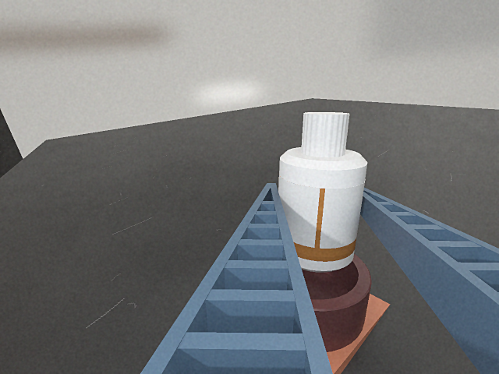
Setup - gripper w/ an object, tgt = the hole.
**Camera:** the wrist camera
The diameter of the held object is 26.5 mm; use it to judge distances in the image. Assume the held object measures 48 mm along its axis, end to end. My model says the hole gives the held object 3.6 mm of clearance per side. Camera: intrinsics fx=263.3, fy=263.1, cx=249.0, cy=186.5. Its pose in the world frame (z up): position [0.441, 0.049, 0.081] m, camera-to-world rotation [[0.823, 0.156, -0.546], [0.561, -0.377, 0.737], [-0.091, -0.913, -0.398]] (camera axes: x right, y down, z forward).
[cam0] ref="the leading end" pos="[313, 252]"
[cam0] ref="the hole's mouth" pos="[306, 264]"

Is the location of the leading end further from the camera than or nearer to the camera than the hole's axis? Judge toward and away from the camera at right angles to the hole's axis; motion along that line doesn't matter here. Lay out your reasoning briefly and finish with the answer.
Leading end at [313, 252], hole at [306, 264]
Gap along the axis ≈ 2.4 mm
Pushed straight in, it lands at [312, 258]
Its miss has a component of 6.9 px further from the camera
Scale that way ≈ 1.62 px/mm
Offset = 6.9 / 1.62 = 4.3 mm
Answer: further
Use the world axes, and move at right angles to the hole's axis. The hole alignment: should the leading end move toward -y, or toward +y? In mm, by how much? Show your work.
Move to the right ≈ -2.0 mm, along [0.94, 0.33, -0.07]
Move further from the camera ≈ -4.3 mm, along [-0.33, 0.94, -0.10]
y: -2.0 × 0.33 + -4.3 × 0.94 = -4.7 mm
Answer: 4.7 mm -y
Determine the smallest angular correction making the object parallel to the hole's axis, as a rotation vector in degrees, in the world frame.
[0, 0, 0]
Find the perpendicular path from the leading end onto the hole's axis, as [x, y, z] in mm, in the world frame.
[-0.4, -4.6, 0.6]
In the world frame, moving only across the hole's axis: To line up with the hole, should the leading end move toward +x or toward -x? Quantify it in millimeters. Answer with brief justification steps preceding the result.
Move to the right ≈ -2.0 mm, along [0.94, 0.33, -0.07]
Move further from the camera ≈ -4.3 mm, along [-0.33, 0.94, -0.10]
x: -2.0 × 0.94 + -4.3 × -0.33 = -0.5 mm
Answer: 0.5 mm -x
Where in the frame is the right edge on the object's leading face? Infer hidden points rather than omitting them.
[346, 257]
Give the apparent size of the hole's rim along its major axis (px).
101
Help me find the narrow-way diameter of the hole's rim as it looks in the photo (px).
58
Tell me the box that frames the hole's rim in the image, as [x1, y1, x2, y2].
[258, 239, 358, 299]
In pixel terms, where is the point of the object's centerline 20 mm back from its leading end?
[318, 200]
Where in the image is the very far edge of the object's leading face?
[314, 237]
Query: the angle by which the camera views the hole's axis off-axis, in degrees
56
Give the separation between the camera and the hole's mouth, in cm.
9.7 cm
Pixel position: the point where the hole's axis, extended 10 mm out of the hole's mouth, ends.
[308, 239]
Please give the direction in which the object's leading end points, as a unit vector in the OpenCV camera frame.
[0.00, 0.95, 0.32]
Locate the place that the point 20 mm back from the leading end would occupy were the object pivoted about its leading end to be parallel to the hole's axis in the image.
[318, 200]
